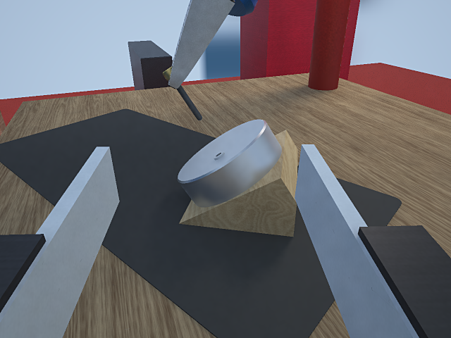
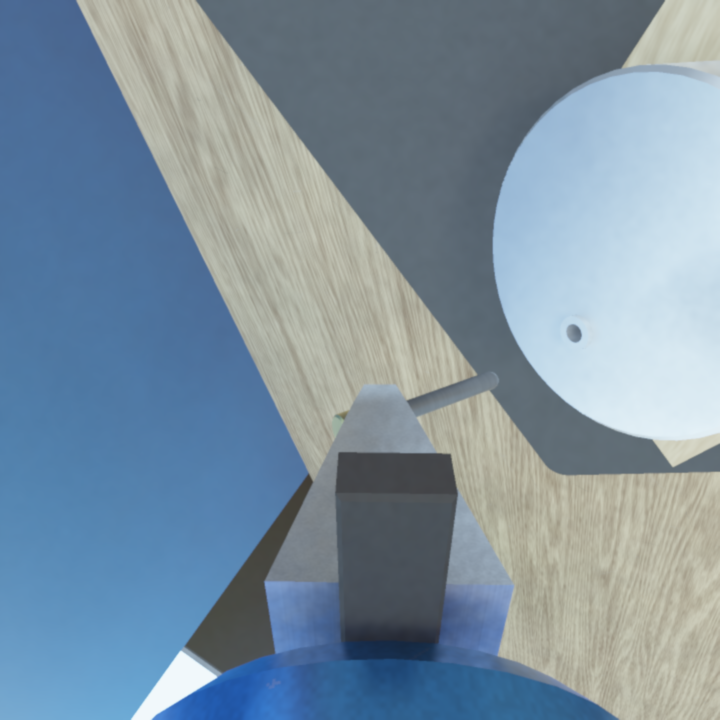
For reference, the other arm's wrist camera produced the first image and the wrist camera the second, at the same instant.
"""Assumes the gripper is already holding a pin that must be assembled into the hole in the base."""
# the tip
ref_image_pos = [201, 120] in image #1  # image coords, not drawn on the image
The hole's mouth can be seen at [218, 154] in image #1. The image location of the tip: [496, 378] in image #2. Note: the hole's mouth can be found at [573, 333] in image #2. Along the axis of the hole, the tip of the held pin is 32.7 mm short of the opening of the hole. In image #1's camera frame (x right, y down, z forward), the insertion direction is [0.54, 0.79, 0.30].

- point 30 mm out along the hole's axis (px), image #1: [198, 125]
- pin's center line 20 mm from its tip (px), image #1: [186, 98]
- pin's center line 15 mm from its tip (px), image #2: [450, 394]
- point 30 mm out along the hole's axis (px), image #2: [494, 360]
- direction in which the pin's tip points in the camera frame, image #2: [0.87, -0.26, 0.41]
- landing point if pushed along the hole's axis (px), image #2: [583, 346]
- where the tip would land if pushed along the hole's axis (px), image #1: [223, 152]

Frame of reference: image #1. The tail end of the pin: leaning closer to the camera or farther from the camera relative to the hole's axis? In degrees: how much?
0°

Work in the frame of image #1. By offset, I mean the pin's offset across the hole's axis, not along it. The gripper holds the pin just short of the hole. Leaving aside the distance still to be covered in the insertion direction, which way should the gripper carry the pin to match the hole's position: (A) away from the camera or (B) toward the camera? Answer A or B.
A

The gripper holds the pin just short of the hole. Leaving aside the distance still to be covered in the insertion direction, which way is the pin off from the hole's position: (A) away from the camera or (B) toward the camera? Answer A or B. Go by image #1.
B

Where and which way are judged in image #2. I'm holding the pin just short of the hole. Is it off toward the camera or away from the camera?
It's off toward the camera.

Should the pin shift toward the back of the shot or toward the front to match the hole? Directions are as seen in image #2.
Toward the back
